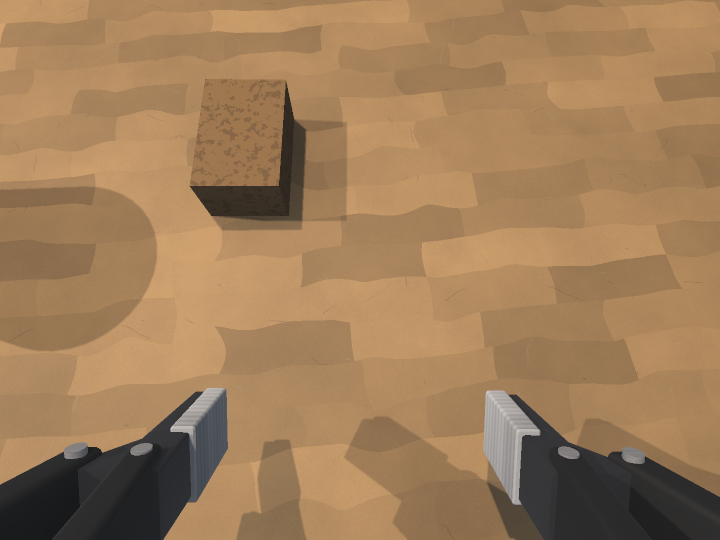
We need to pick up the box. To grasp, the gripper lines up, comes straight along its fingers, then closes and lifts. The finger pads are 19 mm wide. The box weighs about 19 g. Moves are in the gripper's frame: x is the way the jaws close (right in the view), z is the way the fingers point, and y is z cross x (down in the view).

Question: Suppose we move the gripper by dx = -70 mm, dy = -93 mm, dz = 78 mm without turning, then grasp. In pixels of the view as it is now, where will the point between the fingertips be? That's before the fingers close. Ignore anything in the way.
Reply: (217, 166)

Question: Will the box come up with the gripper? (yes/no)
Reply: yes

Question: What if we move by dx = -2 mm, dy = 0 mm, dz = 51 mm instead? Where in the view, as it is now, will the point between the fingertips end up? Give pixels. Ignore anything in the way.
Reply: (352, 368)

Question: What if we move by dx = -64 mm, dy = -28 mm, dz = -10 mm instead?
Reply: (145, 344)
